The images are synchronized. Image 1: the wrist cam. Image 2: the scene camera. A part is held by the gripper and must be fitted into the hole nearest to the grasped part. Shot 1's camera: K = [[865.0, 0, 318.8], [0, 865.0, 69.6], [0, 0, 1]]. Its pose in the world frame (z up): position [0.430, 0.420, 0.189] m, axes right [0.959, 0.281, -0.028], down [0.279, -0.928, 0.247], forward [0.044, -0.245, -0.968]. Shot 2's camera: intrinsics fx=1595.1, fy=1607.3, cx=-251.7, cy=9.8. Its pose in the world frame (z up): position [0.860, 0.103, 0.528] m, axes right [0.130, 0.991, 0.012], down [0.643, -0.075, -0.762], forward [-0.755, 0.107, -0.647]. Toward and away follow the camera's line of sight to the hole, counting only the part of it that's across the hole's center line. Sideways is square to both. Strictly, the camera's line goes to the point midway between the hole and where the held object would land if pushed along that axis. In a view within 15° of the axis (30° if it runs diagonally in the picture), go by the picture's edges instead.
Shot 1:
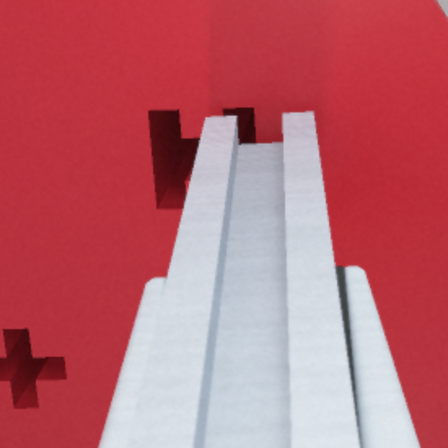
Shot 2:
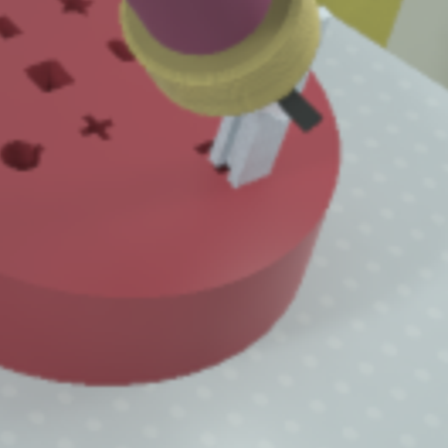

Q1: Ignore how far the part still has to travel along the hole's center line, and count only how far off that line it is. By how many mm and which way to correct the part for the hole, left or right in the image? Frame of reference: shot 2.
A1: 7.3 mm left
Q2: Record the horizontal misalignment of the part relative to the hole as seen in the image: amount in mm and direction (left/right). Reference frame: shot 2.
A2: 7.3 mm right
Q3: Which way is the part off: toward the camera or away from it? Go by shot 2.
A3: Toward the camera, 6.6 mm.
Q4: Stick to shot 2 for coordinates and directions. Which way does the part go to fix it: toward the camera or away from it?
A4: Away from the camera, 6.6 mm.
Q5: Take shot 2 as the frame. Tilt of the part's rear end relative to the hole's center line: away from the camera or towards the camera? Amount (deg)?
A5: Towards, 4°
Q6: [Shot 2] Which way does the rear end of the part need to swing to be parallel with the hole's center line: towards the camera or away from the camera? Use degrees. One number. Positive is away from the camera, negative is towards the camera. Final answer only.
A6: +4
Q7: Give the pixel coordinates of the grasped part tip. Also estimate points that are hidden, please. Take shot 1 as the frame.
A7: x=262, y=164
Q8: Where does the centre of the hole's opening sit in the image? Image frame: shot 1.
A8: x=204, y=159
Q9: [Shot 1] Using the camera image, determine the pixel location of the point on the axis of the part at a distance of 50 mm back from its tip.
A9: x=256, y=338
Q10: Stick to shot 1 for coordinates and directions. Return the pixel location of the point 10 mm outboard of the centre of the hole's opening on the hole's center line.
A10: x=194, y=181
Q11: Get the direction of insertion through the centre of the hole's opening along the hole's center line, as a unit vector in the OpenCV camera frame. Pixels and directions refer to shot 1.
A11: [0.03, -0.25, 0.97]
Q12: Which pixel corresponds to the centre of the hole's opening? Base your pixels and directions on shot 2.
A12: x=223, y=154
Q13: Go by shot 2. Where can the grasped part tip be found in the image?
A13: x=238, y=165
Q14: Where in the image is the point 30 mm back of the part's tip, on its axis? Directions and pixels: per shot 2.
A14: x=257, y=117
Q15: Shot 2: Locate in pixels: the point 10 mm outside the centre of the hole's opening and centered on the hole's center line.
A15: x=228, y=136
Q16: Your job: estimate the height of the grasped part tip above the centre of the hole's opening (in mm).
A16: 2.3 mm
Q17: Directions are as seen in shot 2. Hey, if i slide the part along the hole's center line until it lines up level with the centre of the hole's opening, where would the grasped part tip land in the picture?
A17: x=237, y=169
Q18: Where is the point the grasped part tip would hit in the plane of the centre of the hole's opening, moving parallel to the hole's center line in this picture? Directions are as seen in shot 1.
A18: x=263, y=159
